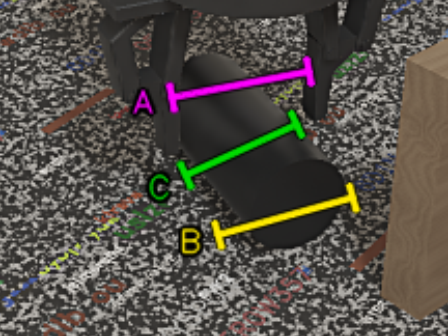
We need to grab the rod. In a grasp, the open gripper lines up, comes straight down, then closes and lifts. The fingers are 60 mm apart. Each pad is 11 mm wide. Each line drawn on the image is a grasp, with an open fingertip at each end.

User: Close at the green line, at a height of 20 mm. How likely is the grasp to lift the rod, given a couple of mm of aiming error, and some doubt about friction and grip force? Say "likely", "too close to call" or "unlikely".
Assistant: likely
